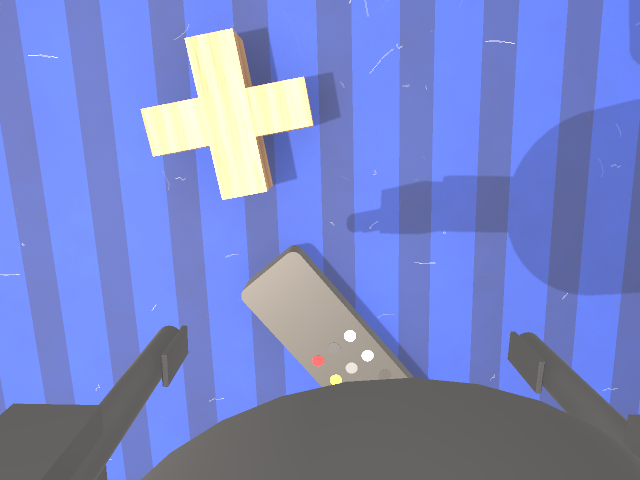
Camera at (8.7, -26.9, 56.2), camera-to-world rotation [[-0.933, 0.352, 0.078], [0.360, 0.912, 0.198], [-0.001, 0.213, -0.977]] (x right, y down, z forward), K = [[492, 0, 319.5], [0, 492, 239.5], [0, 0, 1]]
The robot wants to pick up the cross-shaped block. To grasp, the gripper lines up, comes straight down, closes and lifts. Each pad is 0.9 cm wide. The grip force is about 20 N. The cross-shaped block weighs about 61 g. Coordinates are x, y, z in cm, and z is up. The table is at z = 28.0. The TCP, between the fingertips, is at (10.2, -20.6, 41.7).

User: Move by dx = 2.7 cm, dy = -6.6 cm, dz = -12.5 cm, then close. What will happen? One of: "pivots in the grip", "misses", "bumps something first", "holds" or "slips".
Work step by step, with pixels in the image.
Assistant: Open fingertips: (151, 154) and (338, 158)
Their height above the table: 1.3 cm
Way in: clear.
The fingers overlap it by 1.9 cm from their tips.
Width at the pads: 5.7 cm
Once gripped, the pads press on it about 15° from head-on.
Weight: about 61 g
Center of mass: (232, 118), 2.3 cm horizontally from the middle of where it's gripped
The pads can hold that.
Answer: holds
